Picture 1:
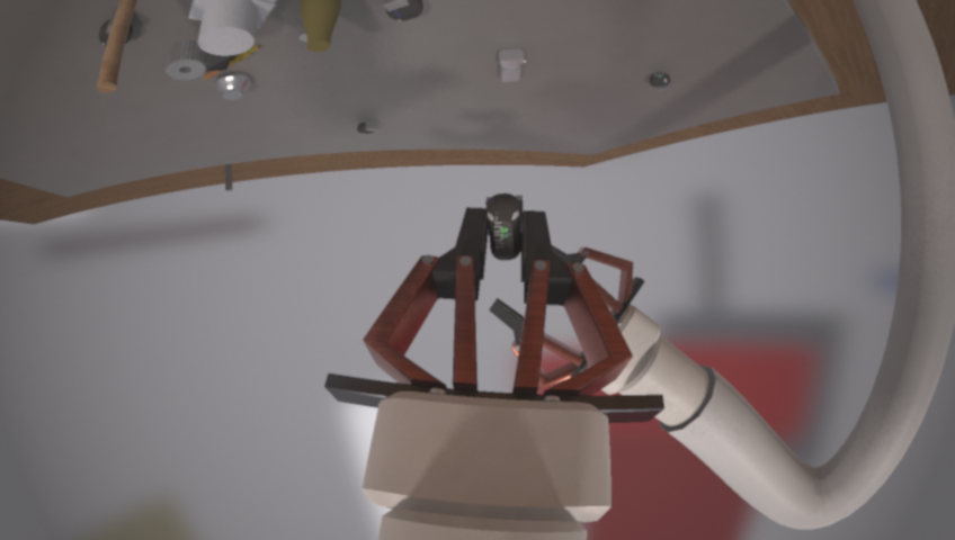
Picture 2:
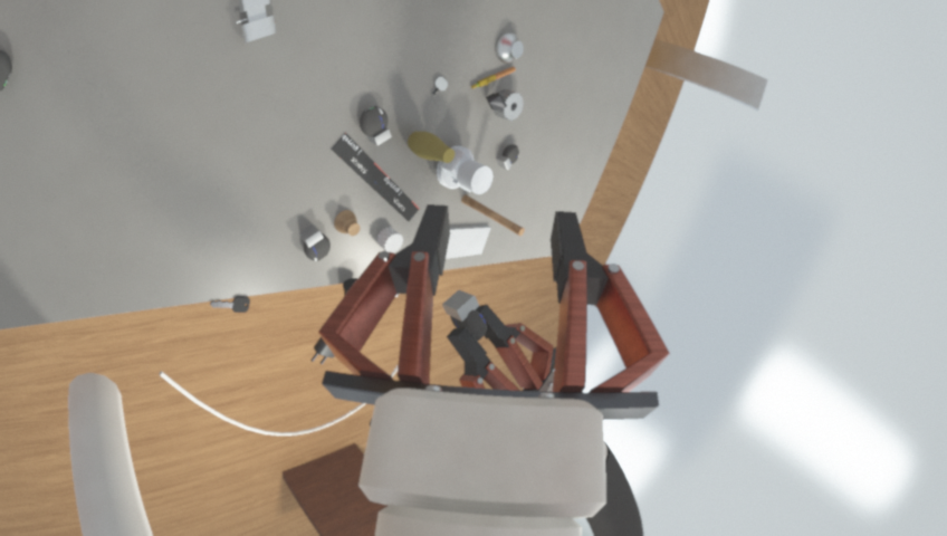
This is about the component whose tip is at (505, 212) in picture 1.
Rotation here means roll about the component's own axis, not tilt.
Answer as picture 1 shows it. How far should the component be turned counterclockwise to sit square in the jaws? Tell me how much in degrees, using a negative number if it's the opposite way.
-6
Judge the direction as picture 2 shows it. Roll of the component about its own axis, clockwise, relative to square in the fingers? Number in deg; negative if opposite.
6
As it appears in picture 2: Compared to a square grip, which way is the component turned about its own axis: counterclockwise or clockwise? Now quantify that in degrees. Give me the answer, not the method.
6° clockwise
